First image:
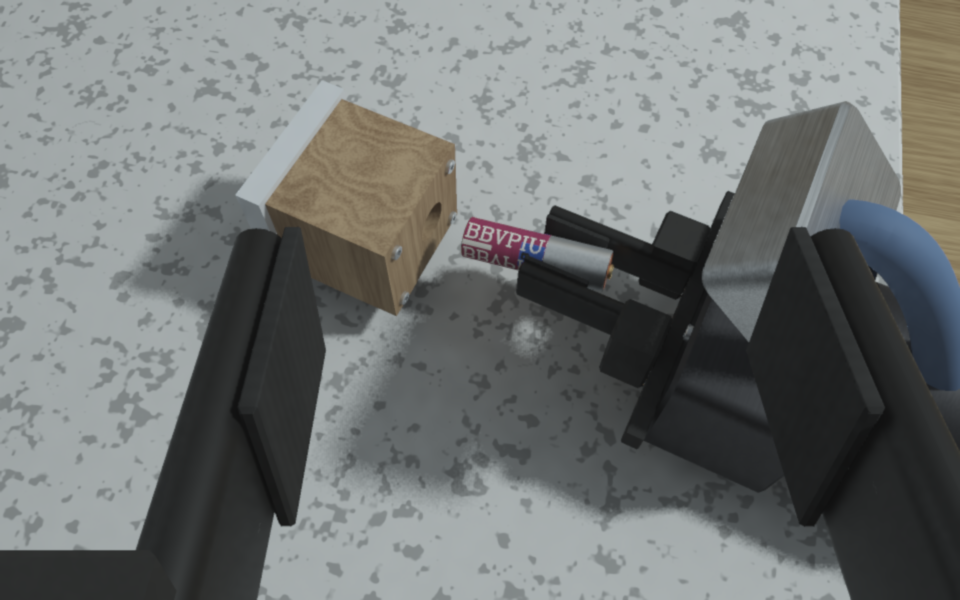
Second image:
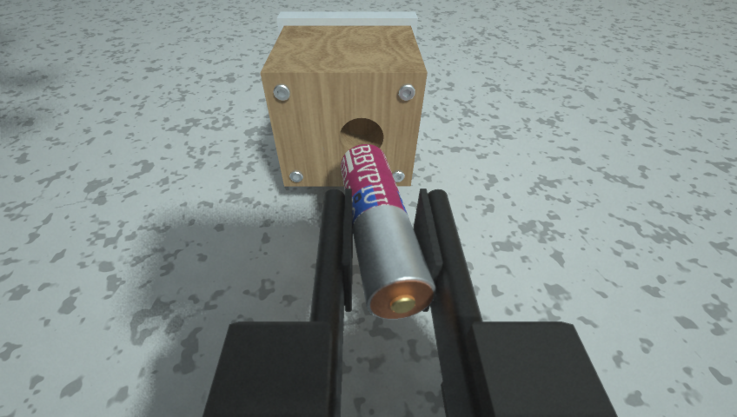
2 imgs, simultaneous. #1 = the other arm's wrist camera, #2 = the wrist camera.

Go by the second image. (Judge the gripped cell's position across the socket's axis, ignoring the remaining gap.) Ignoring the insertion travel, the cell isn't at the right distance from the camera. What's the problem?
It's too far from the camera.
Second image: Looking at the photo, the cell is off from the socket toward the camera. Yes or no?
No
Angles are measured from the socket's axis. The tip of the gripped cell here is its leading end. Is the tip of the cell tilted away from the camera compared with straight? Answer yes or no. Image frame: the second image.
yes
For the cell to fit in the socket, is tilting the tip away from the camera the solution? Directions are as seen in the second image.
No
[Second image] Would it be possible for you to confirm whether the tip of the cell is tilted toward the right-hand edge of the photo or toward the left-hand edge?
It is tilted toward the left-hand edge.
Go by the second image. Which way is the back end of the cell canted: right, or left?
It's canted right.
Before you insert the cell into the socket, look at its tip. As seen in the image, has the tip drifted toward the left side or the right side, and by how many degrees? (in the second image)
The left side, 8 degrees
